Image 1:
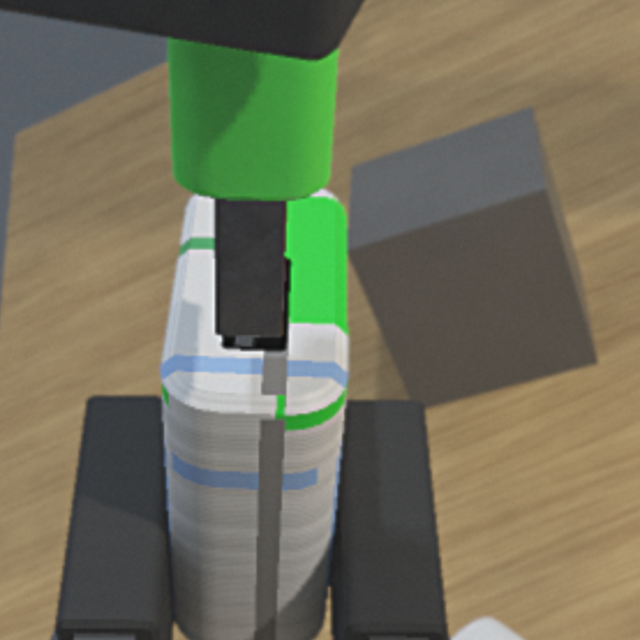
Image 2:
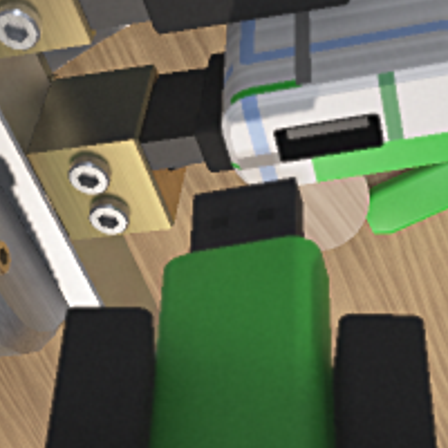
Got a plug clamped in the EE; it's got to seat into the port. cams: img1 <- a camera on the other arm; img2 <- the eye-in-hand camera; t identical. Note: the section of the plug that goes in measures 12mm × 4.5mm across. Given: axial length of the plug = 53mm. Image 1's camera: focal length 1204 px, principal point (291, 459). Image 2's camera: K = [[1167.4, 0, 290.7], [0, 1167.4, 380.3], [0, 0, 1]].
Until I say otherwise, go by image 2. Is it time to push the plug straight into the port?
Not yet. Move the plug 9.4 mm to the right and 1.7 mm nearer to the camera. Then guide it straight in.
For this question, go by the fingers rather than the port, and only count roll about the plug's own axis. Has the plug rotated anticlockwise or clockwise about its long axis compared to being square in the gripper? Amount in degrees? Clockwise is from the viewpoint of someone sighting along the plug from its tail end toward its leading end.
Anticlockwise, 15.3 deg
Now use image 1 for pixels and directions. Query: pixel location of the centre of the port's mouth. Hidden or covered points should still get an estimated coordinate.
(257, 301)
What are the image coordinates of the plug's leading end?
(251, 285)
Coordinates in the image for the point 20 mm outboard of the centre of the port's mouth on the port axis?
(262, 68)
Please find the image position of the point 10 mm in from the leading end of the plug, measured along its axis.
(253, 158)
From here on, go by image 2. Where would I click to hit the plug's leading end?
(248, 198)
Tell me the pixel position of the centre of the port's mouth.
(329, 138)
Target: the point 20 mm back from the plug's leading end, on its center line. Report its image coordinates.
(245, 328)
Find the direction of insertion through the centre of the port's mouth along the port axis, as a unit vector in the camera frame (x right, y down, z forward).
[-0.01, -0.77, 0.63]
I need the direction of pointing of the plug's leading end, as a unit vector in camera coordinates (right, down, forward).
[-0.01, -0.77, 0.63]
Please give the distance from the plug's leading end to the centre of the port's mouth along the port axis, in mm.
8.6 mm
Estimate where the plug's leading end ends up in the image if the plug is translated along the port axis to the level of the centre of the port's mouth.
(249, 150)
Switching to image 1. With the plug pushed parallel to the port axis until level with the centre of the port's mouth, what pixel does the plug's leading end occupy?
(249, 378)
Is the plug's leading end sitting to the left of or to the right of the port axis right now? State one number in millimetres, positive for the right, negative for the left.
-0.5
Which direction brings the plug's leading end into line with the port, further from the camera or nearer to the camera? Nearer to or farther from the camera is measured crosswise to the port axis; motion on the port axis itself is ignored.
Further
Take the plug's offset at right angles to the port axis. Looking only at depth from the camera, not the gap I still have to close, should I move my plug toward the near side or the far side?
Toward the far side.
